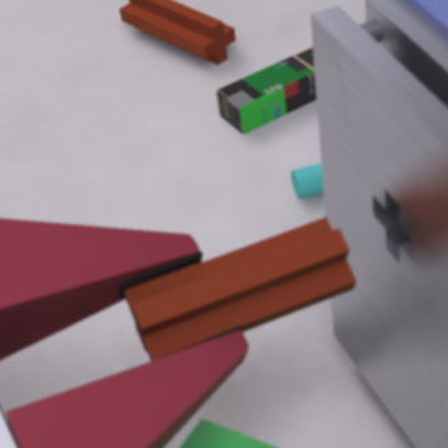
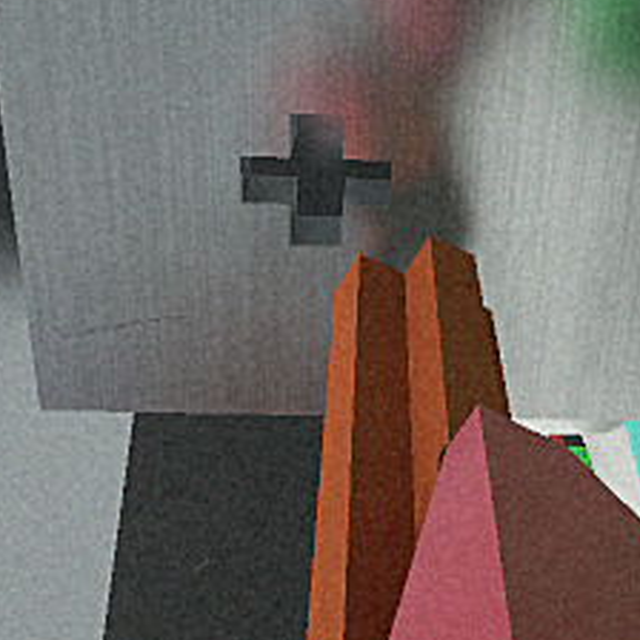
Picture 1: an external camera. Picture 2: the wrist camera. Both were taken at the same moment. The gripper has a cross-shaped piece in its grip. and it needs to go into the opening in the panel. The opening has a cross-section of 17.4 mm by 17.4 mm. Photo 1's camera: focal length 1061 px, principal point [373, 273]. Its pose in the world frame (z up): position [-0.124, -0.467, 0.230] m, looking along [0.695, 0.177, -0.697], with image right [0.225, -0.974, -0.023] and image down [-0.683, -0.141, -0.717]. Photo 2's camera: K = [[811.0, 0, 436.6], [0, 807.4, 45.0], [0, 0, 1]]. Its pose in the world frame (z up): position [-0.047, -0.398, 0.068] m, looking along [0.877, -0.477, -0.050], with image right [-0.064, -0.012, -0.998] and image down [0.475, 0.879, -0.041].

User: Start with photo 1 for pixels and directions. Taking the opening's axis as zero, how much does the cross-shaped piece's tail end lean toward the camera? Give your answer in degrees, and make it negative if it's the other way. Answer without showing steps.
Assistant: -3
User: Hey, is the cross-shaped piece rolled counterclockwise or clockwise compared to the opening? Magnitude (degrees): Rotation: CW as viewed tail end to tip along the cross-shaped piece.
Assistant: Clockwise, 27°
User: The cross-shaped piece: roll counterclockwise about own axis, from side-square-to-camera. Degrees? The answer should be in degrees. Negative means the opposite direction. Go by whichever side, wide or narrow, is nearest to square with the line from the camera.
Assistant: +18
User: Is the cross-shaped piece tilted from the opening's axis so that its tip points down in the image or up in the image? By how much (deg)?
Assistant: Down, 1°
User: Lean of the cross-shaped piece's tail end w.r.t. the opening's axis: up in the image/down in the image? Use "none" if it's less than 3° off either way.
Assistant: none
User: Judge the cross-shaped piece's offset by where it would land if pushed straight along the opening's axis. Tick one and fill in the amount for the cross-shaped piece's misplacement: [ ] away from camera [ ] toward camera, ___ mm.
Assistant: Away from camera, 15.5 mm
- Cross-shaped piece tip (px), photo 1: [339, 253]
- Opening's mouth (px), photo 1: [392, 227]
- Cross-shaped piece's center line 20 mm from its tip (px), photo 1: [258, 283]
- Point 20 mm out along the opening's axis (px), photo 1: [310, 259]
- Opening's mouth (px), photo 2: [316, 182]
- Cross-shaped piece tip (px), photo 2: [414, 300]
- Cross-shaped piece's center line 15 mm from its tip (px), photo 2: [420, 406]
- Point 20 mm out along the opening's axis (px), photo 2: [293, 286]
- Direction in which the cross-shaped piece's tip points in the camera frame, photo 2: [-0.06, -0.38, 0.92]
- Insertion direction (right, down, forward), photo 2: [-0.03, -0.33, 0.94]
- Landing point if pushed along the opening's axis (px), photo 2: [414, 258]
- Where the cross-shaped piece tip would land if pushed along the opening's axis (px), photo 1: [371, 240]
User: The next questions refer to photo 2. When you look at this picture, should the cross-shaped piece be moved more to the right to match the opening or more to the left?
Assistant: left
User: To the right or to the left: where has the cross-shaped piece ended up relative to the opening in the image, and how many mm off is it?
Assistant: To the right, 12.4 mm
